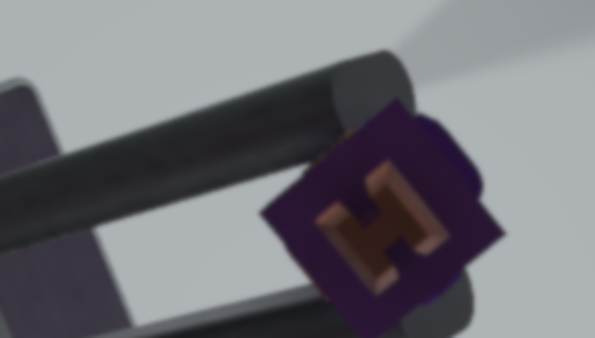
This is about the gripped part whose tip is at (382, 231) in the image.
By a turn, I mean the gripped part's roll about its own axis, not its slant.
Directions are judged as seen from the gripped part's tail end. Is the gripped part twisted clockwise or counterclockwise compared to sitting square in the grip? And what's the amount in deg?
clockwise, 22°
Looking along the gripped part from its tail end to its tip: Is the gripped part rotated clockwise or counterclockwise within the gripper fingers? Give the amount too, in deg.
clockwise, 22°
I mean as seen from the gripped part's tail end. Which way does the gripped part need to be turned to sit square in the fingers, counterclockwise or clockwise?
counterclockwise
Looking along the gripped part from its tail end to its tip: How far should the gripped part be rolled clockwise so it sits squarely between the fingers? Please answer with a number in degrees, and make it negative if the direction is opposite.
-22
